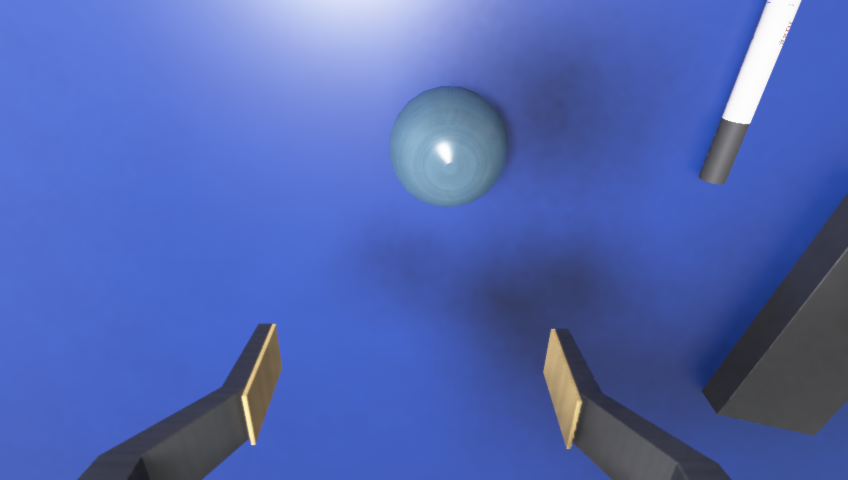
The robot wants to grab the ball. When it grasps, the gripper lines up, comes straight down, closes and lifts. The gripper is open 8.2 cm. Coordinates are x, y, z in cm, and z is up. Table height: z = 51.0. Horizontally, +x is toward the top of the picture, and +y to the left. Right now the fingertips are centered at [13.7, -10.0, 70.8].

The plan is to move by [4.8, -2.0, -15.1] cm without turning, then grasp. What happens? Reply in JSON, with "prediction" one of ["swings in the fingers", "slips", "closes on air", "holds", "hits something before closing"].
{"prediction": "slips"}

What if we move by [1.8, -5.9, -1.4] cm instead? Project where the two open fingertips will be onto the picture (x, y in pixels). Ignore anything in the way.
[470, 271] and [730, 275]

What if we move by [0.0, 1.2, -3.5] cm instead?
[269, 284] and [492, 288]
